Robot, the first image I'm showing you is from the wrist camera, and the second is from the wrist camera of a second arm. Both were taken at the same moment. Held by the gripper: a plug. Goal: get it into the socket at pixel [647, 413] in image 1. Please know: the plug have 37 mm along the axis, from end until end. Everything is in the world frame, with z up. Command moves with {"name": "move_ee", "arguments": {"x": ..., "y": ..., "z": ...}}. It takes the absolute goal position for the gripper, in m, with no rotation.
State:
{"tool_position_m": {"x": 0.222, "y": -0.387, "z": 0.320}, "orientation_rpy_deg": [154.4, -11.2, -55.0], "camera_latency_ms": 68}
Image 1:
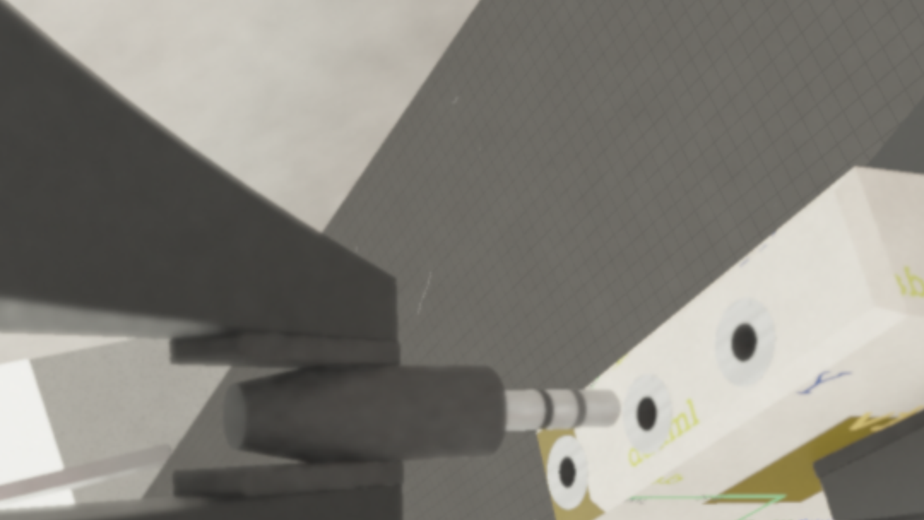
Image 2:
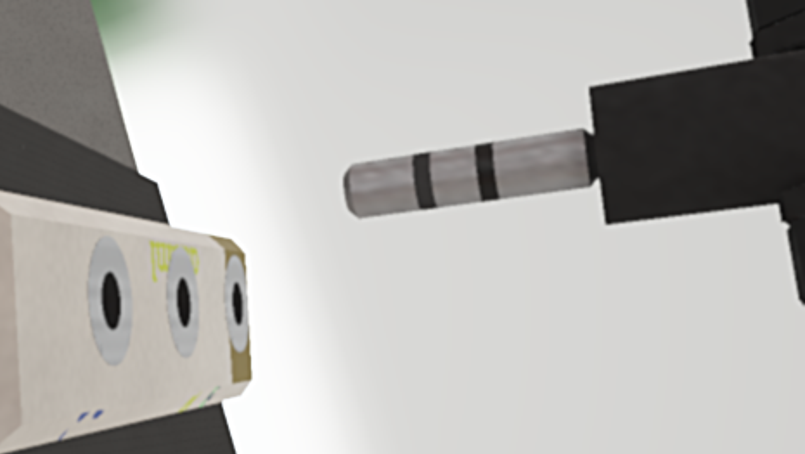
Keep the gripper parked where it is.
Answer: {"name": "move_ee", "arguments": {"x": 0.222, "y": -0.387, "z": 0.320}}
